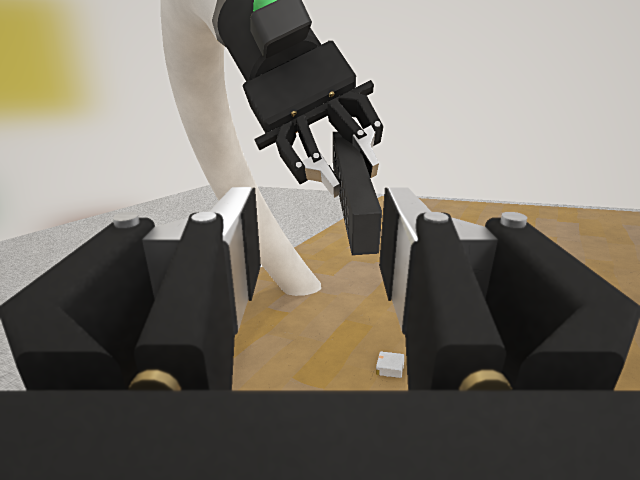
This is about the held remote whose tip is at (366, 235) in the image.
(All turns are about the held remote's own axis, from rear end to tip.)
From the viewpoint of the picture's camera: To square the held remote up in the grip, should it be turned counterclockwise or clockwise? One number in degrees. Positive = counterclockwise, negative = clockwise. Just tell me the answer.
18.3
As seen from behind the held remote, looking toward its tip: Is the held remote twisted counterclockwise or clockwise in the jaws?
Counterclockwise
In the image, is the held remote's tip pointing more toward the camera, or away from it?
Toward
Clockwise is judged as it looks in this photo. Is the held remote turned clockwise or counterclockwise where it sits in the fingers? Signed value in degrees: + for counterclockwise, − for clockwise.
-18.3
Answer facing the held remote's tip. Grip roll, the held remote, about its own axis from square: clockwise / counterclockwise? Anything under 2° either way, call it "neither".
Clockwise
